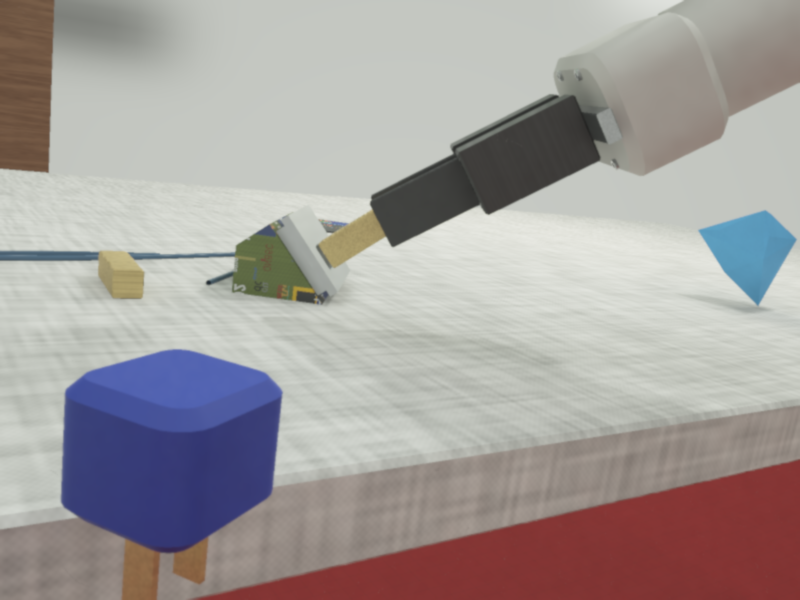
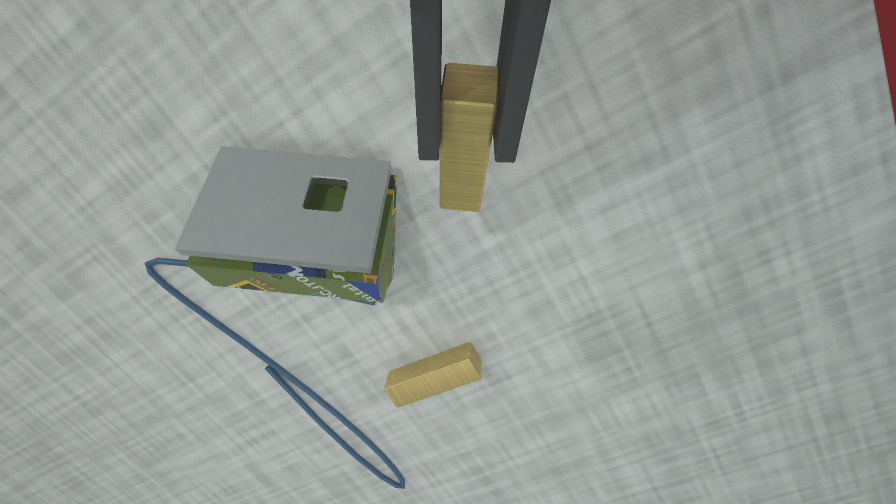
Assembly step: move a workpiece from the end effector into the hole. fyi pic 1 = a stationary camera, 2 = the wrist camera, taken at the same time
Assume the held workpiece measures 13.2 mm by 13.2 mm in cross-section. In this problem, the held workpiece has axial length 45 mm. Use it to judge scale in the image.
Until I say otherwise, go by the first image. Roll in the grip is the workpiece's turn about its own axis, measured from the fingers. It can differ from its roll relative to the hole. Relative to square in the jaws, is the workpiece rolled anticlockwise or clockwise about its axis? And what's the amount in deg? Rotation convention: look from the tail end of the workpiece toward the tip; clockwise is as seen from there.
5° clockwise
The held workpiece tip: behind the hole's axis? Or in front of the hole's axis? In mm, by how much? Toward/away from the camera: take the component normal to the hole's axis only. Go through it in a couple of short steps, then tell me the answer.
The first image: tip at (327, 254), hole at (324, 256)
The second image: tip at (461, 194), hole at (325, 193)
Let g be the gap along the axis, d the offset away from the first image's camera, and s the offset downward in the first image
s ≈ -0.1 mm
In the first image it looks 1.6 mm out along the axis: 0.98 g + 0.19 d = 1.6
In the second image it looks 39.9 mm across the axis (right is positive): -0.82 d + 0.57 s = 39.9
Solving: g = 11.1 mm, d = -48.7 mm
Answer: 48.7 mm in front
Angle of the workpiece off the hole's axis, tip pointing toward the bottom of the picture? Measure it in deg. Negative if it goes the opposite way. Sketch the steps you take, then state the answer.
Tip at (327, 254)
20 mm back along its center line: (365, 231)
If it were straight, that would be at (365, 231)
The difference has a component of 0.0 px toward the top of the picture
At about 2.25 px/mm, that's 0.0 / 2.25 = 0.0 mm
Its tail end leans asin(0.0 / 20) = 0° that way
Answer: 0
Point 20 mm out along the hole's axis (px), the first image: (357, 236)
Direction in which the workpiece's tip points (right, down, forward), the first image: [-0.85, 0.51, 0.14]
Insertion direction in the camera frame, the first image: [-0.85, 0.51, 0.14]
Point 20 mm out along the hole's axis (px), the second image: (309, 156)
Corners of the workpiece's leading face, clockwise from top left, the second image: (444, 177), (481, 180), (478, 211), (440, 208)
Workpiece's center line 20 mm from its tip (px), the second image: (464, 153)
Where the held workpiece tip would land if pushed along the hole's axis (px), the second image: (459, 212)
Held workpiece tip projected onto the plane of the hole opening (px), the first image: (307, 267)
